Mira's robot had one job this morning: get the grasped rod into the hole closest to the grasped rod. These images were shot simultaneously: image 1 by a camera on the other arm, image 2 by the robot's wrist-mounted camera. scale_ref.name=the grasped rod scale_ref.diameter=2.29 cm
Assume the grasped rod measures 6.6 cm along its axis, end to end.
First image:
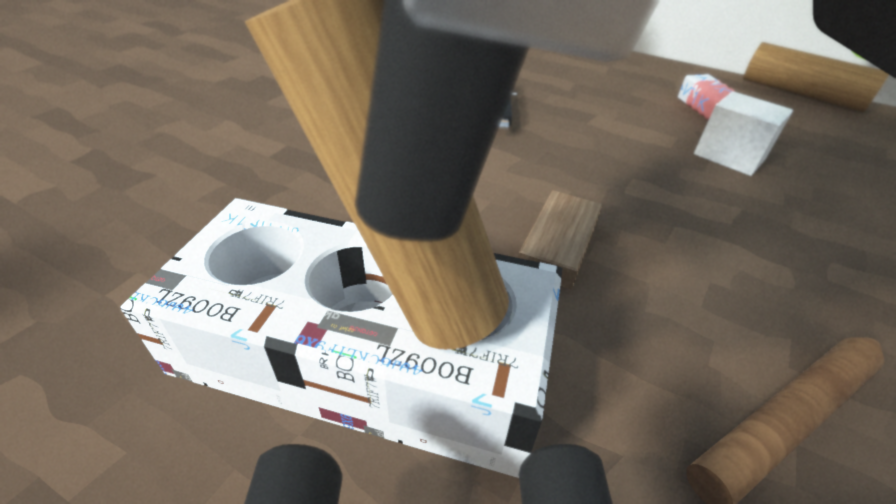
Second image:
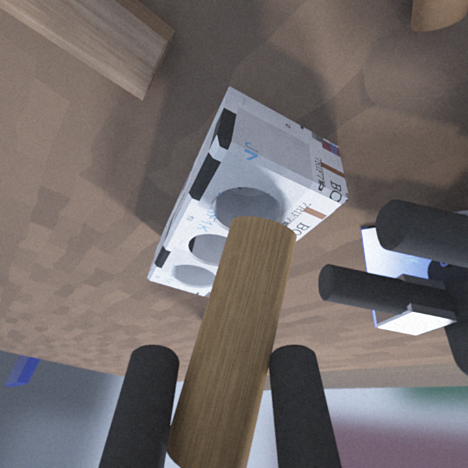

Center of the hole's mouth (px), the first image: [464, 299]
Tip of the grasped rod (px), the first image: [459, 309]
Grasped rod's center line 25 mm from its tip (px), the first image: [419, 220]
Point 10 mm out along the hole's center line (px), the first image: [467, 270]
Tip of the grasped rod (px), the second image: [263, 230]
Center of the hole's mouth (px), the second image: [245, 213]
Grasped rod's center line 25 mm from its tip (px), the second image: [244, 302]
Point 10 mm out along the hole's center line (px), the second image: [243, 236]
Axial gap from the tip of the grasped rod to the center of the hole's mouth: 4 mm
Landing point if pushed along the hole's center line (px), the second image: [263, 220]
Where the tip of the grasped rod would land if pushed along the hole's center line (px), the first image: [458, 322]
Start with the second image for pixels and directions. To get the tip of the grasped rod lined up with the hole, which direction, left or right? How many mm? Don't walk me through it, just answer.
7 mm left
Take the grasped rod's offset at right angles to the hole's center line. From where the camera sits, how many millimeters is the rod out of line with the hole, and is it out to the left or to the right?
7 mm, to the right
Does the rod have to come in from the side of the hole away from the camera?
Yes
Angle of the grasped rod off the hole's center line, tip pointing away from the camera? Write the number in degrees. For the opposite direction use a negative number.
-19
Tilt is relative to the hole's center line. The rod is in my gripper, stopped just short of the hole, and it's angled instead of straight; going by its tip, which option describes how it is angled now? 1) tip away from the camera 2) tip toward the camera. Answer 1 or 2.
2
